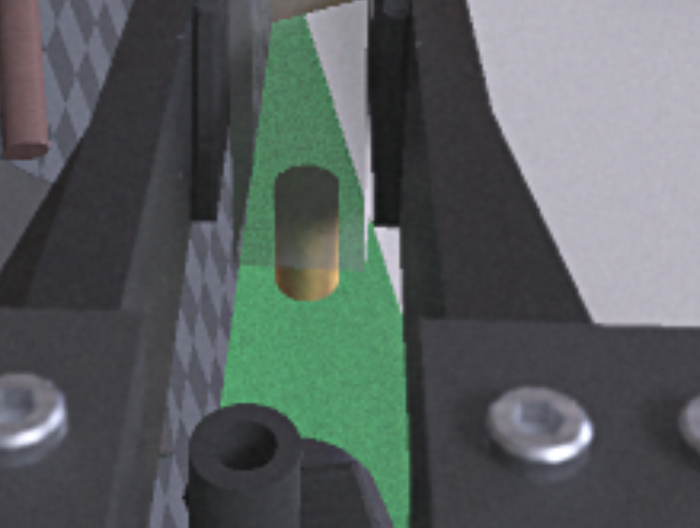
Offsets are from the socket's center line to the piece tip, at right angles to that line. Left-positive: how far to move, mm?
5 mm
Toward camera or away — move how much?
1 mm away from the camera.
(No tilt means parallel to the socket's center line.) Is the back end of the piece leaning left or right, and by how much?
Left, 2°
